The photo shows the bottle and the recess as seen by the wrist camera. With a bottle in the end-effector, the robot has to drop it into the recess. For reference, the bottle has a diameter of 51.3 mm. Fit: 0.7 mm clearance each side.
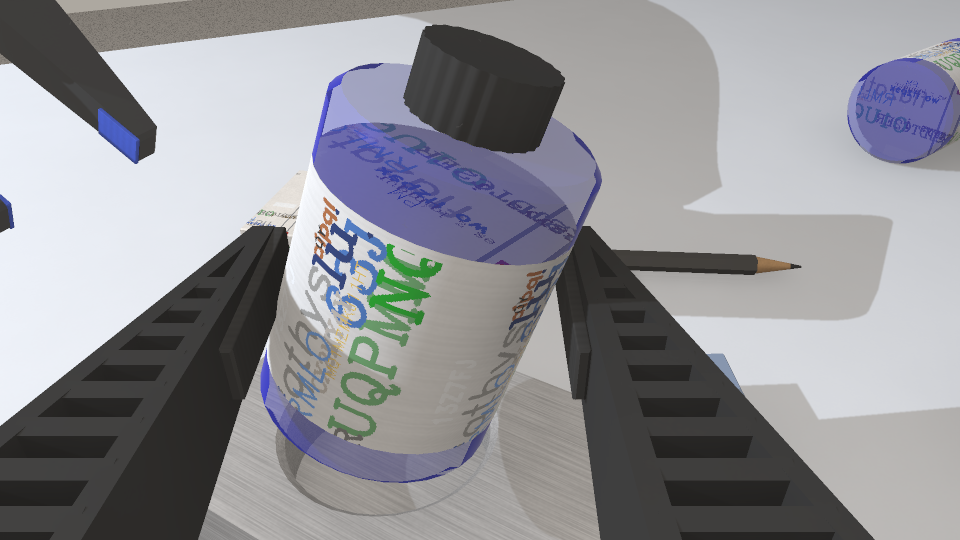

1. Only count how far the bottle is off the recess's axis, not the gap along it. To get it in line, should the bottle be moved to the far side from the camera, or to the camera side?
To the far side from the camera, 12.8 mm.

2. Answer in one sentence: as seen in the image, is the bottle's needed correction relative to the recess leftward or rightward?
Its needed correction is rightward.

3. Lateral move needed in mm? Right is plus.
2.3 mm

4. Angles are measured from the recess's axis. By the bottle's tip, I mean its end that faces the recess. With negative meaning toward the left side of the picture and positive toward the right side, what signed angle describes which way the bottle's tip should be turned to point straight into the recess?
+19°

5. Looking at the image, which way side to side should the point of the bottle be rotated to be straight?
Right

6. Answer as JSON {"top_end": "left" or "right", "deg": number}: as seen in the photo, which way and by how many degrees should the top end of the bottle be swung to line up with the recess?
{"top_end": "left", "deg": 19}
